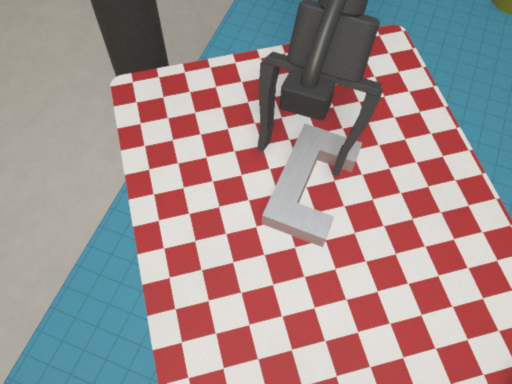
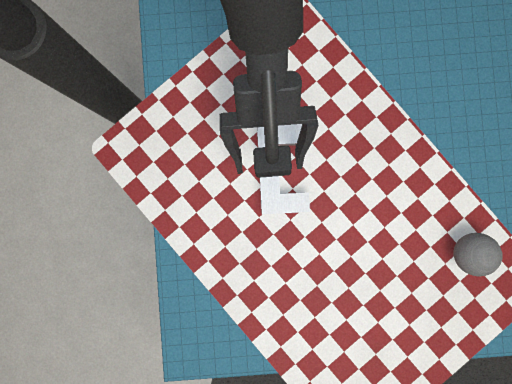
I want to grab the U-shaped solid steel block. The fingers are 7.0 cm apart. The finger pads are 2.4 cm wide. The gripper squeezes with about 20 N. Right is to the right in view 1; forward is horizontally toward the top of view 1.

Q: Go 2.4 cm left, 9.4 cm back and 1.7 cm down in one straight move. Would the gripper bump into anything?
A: Yes.
